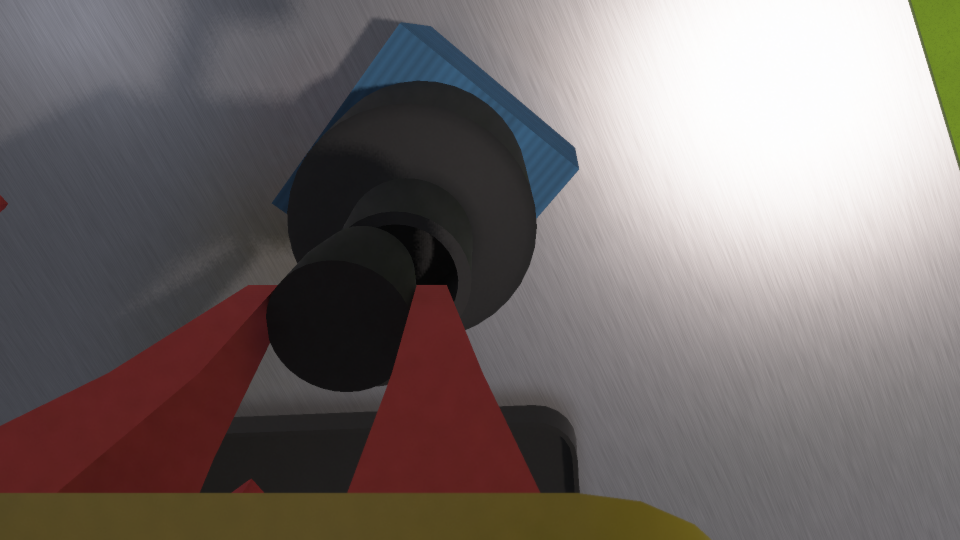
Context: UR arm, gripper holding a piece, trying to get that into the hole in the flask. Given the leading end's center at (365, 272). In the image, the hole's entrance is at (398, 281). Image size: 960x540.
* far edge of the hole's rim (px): (381, 331)
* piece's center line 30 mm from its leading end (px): (341, 325)
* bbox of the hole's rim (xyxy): [338, 224, 458, 334]
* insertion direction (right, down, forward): [0.00, -0.38, 0.93]
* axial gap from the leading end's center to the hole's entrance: 1.8 mm
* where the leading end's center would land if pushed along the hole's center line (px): (366, 269)
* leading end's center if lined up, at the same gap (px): (397, 284)

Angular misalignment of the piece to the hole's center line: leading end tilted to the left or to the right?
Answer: right

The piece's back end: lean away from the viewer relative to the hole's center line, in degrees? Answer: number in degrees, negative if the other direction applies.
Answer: 1
